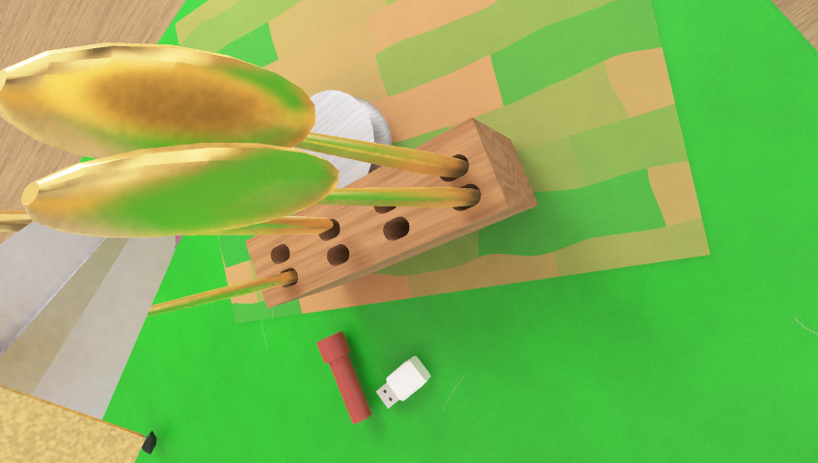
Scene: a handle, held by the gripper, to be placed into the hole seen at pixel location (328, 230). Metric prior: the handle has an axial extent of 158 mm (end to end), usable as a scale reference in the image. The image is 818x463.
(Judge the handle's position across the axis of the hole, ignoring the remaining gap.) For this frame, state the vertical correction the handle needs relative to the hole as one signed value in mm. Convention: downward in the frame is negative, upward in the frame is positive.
-2 mm
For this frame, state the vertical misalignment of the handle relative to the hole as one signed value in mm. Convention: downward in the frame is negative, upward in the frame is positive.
+2 mm
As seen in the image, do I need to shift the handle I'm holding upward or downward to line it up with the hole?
downward
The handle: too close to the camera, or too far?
Too close
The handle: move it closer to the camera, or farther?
Farther
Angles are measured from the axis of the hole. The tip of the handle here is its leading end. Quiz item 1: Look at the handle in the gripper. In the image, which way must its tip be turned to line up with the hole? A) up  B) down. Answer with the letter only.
A
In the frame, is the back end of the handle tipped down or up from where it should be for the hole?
up
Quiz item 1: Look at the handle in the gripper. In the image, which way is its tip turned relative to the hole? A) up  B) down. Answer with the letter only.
B
